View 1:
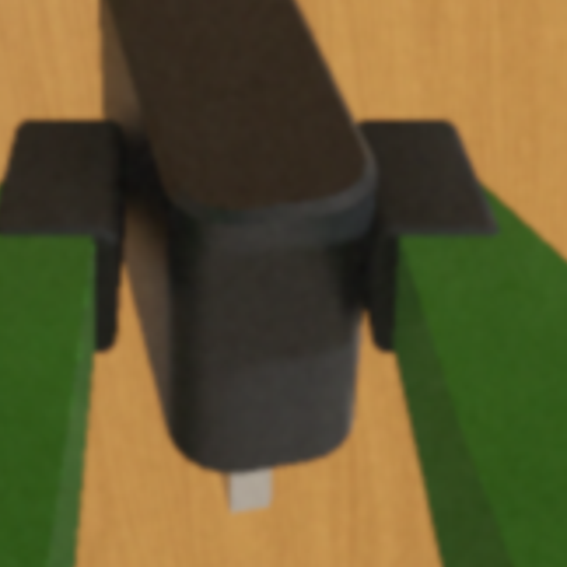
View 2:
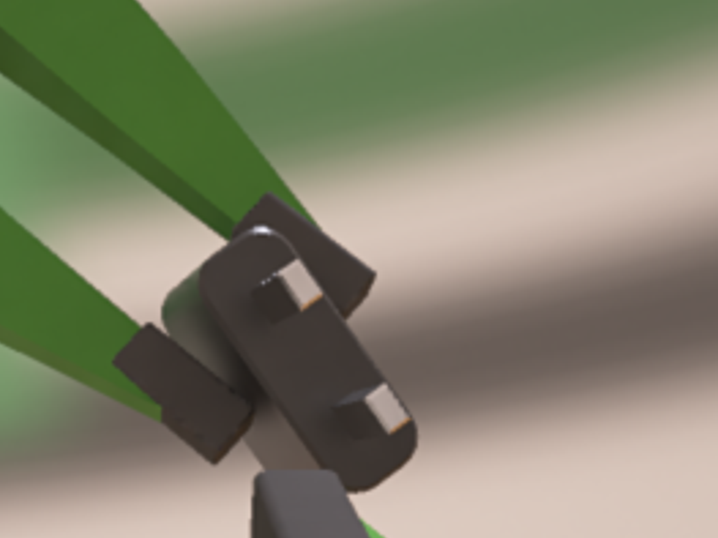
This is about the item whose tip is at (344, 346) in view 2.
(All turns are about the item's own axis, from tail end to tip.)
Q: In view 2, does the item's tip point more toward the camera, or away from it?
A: Toward
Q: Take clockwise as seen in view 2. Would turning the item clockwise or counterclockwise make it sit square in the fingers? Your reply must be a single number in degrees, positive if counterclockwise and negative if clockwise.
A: 12
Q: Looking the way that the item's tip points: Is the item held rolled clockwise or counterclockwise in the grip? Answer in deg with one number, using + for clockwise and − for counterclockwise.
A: -12
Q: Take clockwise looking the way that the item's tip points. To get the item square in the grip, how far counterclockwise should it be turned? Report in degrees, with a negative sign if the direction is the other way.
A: -12
